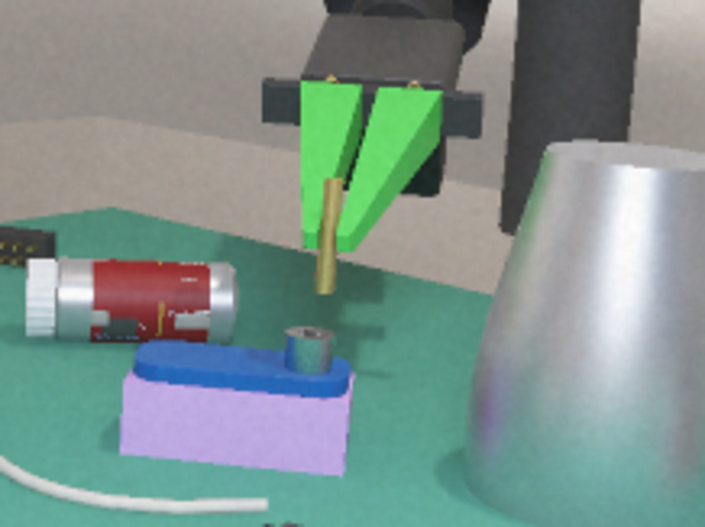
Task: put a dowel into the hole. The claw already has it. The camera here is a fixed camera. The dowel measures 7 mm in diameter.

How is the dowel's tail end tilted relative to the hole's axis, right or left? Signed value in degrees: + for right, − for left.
1
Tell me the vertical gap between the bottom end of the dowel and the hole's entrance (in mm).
15 mm
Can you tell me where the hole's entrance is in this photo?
x=310, y=333
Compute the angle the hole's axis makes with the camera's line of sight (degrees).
75 degrees
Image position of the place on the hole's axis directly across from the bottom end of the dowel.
x=313, y=293
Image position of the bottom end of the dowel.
x=324, y=292
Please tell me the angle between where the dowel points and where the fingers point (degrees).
66 degrees
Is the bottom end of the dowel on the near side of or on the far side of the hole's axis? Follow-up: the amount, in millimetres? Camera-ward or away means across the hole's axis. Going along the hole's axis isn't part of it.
Hard to tell from this view: probably between 13 mm to the near side and 7 mm to the far side. I'd look again from closer, or from another side.
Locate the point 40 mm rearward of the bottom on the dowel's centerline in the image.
x=333, y=182
